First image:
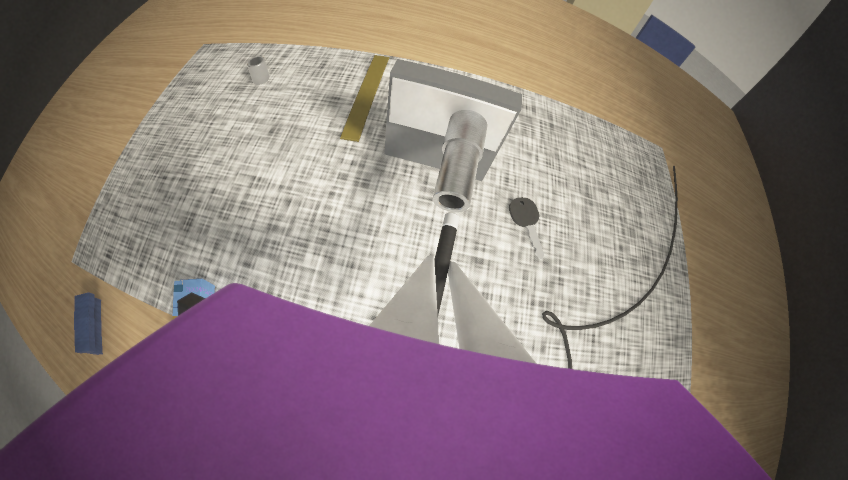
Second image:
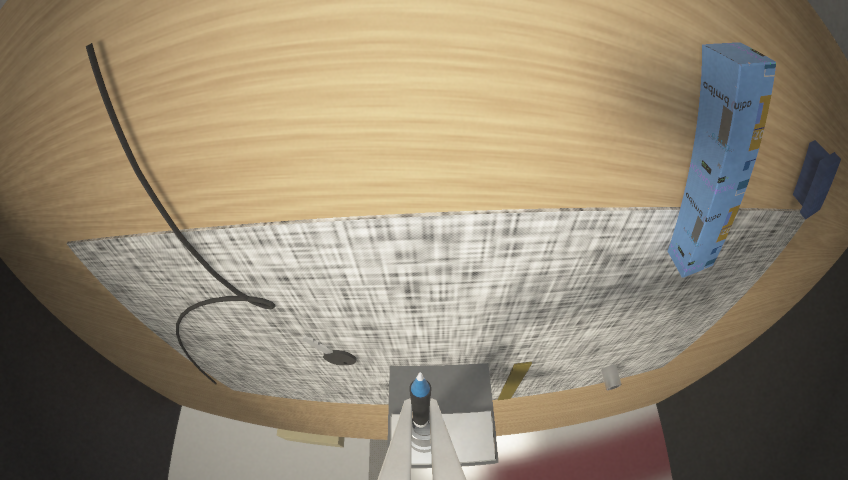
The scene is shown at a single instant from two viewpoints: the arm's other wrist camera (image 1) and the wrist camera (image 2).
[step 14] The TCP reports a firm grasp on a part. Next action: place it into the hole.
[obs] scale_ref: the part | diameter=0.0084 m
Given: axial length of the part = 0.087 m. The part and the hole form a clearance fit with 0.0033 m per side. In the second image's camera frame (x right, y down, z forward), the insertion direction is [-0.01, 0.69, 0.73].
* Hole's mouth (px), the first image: [451, 202]
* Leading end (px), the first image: [452, 215]
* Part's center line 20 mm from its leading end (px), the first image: [445, 247]
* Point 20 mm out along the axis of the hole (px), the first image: [444, 233]
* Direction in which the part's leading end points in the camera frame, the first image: [0.23, -0.89, 0.39]
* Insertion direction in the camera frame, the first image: [0.23, -0.89, 0.39]
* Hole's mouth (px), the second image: [424, 423]
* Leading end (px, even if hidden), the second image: [420, 420]
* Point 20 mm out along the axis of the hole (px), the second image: [425, 417]
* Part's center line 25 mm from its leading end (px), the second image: [420, 412]
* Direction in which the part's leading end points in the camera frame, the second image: [-0.01, 0.68, 0.73]
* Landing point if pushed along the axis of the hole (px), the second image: [420, 423]
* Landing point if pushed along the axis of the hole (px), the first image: [454, 203]
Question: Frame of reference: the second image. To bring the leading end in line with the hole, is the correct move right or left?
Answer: Right
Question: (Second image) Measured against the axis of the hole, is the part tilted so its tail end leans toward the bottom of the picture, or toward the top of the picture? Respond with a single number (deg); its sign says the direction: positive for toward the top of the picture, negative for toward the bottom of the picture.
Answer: 0
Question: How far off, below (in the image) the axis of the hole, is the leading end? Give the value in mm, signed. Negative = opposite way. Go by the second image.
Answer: 0
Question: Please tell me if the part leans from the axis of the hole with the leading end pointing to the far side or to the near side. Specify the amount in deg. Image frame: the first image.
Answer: 0°
